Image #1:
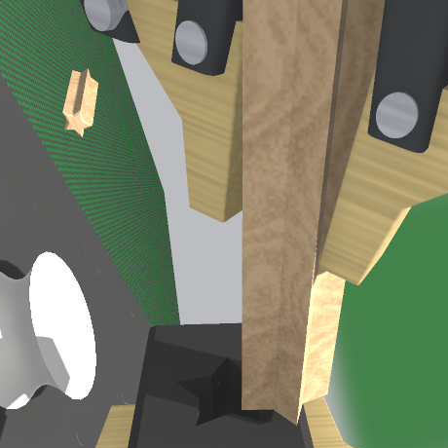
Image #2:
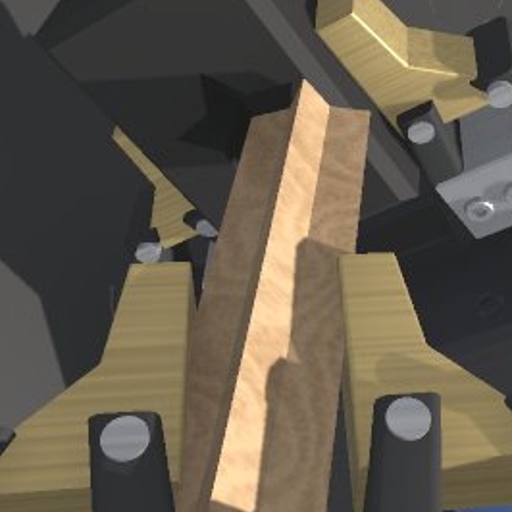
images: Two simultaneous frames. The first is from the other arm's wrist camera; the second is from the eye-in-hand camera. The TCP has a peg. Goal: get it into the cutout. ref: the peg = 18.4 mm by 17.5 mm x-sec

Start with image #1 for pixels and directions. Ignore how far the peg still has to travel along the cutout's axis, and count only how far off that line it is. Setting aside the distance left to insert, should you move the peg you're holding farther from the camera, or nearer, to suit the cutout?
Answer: Farther

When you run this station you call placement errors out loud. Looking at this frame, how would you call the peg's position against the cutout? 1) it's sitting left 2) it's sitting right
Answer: 2

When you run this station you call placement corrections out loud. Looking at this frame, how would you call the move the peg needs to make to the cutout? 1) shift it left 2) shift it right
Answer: 1

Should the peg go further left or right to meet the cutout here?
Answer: left

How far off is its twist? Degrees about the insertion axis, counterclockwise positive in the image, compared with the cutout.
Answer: -26

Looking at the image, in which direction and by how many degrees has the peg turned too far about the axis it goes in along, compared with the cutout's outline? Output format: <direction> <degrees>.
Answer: clockwise 26

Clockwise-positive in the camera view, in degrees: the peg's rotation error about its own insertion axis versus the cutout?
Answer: 26°
